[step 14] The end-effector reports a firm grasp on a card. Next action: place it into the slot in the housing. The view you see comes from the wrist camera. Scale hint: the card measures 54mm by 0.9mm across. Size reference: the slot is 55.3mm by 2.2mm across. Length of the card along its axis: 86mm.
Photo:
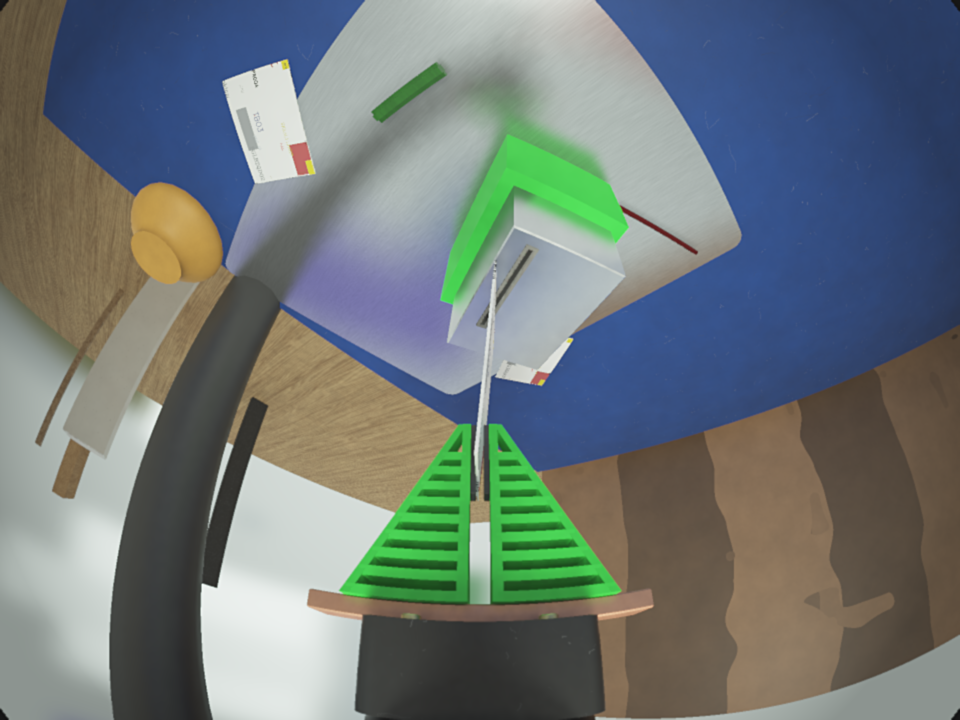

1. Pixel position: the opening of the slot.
[504, 291]
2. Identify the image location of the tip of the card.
[494, 304]
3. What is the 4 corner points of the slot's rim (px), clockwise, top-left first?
[528, 250], [532, 252], [484, 325], [480, 324]
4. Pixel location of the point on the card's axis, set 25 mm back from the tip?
[490, 345]
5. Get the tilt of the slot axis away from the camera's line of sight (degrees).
43°
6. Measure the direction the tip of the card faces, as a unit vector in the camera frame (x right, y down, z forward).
[0.09, -0.80, 0.60]
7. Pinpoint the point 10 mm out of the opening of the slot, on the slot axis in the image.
[503, 306]
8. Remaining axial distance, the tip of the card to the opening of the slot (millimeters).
6.9 mm
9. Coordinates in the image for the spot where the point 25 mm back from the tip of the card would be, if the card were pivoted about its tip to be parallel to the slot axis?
[491, 345]
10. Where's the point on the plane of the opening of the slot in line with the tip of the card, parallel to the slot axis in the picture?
[494, 294]
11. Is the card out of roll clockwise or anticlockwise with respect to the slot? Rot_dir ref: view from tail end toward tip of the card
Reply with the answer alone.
anticlockwise
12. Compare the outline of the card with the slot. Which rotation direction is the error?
Counterclockwise
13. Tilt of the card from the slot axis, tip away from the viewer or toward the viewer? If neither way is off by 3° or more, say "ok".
ok
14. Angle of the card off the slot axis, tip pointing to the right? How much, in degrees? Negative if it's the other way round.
1
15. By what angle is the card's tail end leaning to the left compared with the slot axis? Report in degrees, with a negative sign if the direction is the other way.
1
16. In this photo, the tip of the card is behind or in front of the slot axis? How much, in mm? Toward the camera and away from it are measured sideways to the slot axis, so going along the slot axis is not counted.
behind, 2.5 mm
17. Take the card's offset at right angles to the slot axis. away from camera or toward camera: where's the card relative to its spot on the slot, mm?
away from camera, 2.5 mm
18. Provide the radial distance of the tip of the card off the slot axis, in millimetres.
5.0 mm
